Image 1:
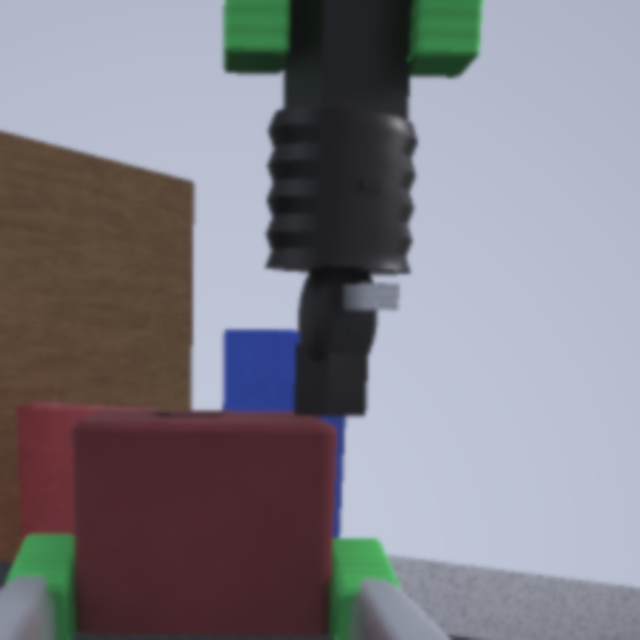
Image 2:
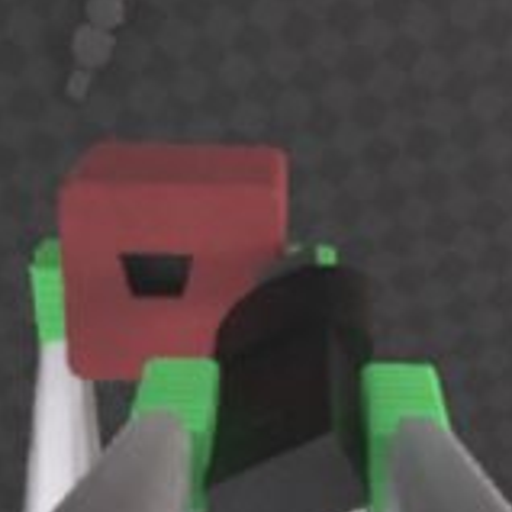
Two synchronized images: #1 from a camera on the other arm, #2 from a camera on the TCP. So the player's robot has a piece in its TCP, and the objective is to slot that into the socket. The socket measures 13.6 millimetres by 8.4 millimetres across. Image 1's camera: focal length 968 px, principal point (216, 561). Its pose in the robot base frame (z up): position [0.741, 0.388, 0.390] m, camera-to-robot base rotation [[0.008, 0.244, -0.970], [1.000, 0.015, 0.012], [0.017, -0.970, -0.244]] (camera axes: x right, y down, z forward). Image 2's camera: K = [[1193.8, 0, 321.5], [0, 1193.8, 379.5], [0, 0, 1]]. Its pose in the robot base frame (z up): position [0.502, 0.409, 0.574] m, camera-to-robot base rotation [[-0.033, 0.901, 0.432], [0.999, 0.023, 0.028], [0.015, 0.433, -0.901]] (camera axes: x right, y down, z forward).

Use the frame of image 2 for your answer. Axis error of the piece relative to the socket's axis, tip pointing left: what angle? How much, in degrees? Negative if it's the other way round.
0

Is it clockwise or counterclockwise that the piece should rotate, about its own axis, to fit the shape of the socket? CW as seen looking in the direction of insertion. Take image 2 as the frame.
clockwise

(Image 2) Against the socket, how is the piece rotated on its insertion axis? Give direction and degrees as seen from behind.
Anticlockwise 29°

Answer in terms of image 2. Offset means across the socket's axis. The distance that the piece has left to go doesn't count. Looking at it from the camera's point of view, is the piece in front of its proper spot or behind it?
front
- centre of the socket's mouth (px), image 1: (188, 415)
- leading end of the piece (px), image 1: (334, 415)
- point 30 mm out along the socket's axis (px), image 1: (190, 226)
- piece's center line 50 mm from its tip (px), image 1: (346, 95)
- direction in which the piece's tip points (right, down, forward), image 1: [-0.01, 0.98, 0.21]
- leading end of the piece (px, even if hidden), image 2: (294, 271)
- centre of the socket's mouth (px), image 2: (156, 275)
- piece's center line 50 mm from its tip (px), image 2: (290, 387)
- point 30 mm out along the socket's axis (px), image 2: (134, 337)
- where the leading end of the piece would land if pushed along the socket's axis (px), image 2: (294, 271)
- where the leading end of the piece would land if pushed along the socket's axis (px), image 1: (334, 416)
